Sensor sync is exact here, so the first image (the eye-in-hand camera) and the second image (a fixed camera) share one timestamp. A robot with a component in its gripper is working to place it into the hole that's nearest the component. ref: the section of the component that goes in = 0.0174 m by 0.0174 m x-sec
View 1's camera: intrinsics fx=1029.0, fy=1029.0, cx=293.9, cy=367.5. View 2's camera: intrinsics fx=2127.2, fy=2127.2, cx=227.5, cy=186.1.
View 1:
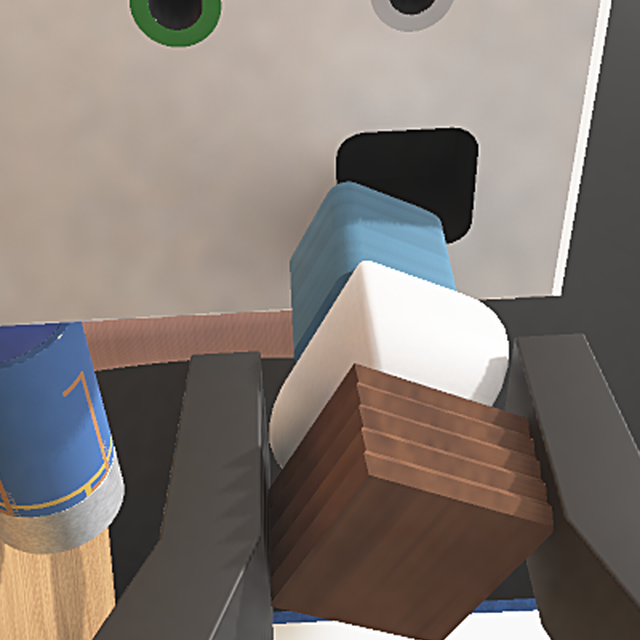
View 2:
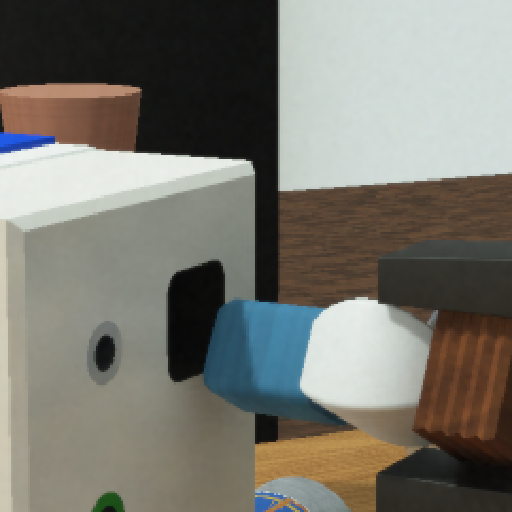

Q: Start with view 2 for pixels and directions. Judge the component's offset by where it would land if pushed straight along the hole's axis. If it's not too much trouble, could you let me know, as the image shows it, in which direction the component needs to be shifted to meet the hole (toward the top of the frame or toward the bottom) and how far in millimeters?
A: Toward the top of the frame, 5.2 mm

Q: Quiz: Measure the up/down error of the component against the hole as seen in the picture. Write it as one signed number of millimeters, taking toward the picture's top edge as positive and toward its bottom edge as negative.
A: -5.2 mm

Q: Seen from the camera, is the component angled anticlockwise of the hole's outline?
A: No

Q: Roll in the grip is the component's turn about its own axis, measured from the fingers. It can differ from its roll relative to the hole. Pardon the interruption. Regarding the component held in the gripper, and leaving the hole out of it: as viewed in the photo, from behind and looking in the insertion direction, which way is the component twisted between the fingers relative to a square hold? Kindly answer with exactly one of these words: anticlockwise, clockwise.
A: clockwise

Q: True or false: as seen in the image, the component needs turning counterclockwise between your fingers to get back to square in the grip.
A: True

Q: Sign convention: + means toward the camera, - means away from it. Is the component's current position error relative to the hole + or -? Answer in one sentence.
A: The error is -.

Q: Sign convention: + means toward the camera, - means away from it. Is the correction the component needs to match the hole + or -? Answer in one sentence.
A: The correction is +.

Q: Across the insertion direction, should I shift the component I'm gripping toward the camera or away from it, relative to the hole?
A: I should shift it toward the camera.
